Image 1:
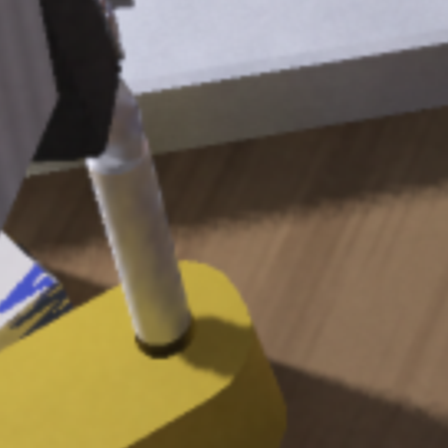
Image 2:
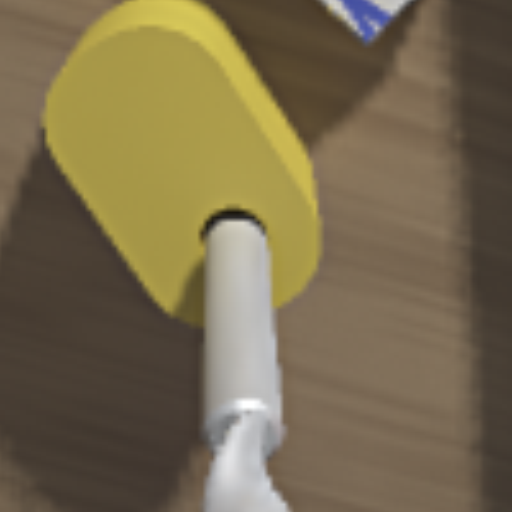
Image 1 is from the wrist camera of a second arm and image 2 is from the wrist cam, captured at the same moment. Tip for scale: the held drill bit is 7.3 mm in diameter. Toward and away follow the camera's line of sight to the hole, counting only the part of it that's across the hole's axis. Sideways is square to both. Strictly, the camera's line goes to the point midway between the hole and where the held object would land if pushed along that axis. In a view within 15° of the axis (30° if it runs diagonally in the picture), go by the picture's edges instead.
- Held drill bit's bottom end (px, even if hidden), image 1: [163, 322]
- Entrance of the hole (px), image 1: [166, 331]
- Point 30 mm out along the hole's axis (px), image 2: [228, 348]
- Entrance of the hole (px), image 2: [233, 239]
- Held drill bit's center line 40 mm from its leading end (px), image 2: [243, 436]
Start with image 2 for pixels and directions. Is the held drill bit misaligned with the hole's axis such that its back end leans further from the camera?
Yes
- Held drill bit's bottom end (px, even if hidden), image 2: [235, 245]
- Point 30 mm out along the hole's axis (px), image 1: [110, 210]
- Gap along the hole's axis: 2 mm
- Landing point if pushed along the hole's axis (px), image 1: [166, 329]
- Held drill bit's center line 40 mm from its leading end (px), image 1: [116, 147]
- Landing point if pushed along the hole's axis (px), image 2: [235, 239]
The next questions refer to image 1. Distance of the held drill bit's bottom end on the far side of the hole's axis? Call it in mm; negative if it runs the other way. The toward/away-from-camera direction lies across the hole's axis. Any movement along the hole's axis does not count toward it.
0
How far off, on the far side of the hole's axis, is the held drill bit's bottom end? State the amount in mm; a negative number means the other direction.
0
